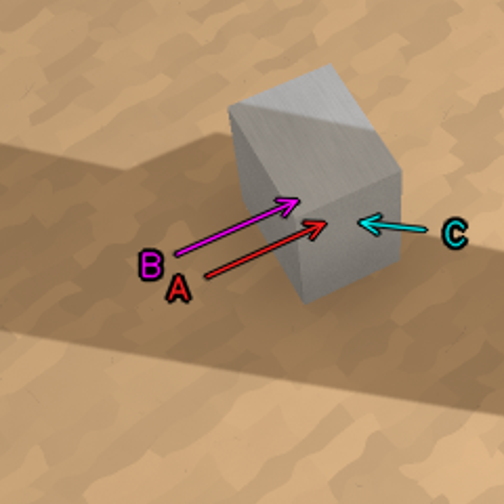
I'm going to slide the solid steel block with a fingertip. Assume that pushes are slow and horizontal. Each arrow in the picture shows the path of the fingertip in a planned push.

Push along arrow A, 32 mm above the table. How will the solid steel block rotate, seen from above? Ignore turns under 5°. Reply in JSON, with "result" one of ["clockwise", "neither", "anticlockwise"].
{"result": "anticlockwise"}
